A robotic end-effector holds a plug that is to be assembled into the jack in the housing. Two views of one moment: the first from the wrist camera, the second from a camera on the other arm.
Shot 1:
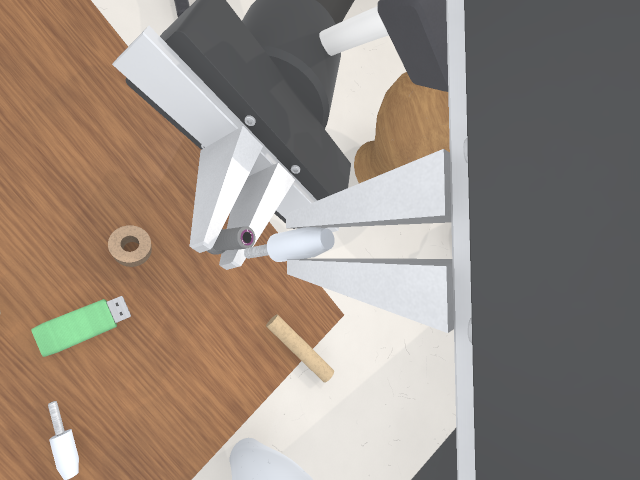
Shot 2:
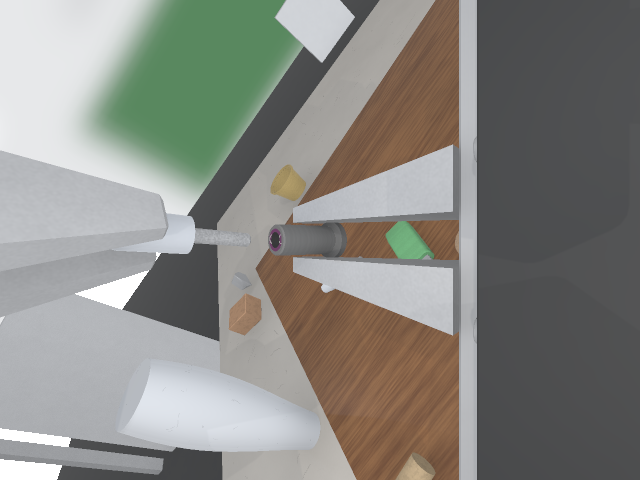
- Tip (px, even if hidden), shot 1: (247, 253)
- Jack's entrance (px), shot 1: (247, 237)
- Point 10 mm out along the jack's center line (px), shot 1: (263, 235)
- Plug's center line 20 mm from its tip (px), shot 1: (281, 247)
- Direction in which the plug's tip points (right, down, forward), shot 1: [-0.74, 0.13, 0.66]
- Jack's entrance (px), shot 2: (275, 240)
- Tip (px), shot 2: (248, 240)
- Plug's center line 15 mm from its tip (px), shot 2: (198, 235)
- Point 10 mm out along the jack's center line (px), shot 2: (243, 240)
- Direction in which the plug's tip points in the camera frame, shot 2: [0.74, 0.08, 0.67]
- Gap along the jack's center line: 4.5 mm
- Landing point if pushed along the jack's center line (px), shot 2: (262, 240)
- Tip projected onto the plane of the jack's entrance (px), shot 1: (239, 253)
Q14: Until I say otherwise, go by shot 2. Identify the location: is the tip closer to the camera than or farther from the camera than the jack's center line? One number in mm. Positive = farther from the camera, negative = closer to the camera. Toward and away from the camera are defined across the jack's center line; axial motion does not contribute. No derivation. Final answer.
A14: 7.5
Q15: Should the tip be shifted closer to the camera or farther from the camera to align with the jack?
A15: Closer
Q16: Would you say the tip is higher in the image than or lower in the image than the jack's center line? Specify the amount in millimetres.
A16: 0.1 mm lower
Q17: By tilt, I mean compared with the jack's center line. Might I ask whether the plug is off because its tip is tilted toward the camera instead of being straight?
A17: No
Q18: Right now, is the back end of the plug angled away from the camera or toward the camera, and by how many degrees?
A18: Toward the camera, 2 degrees
